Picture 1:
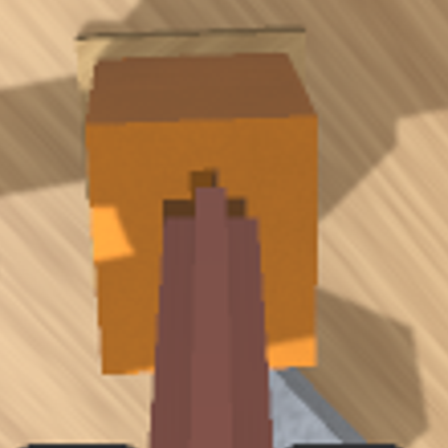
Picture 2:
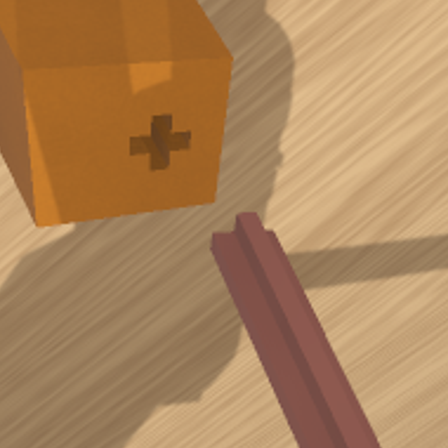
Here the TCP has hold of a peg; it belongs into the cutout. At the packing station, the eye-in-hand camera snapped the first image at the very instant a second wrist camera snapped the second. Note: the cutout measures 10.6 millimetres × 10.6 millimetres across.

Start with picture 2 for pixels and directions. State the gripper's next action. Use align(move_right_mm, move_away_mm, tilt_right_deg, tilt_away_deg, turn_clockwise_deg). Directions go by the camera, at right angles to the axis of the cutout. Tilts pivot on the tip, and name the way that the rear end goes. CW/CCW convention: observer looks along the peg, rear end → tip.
align(-3.7, -2.0, 4, 5, -2)
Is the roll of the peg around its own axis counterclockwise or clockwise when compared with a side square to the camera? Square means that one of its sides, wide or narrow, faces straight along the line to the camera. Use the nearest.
clockwise
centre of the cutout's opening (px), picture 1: (205, 212)
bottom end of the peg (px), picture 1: (211, 232)
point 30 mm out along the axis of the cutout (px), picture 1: (215, 287)
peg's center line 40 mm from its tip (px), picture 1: (211, 406)
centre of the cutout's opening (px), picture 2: (160, 143)
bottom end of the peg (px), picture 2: (242, 239)
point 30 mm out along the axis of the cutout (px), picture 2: (234, 272)
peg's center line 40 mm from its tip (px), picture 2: (332, 431)
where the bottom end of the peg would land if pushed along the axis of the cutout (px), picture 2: (184, 140)
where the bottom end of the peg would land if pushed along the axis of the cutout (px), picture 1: (203, 178)
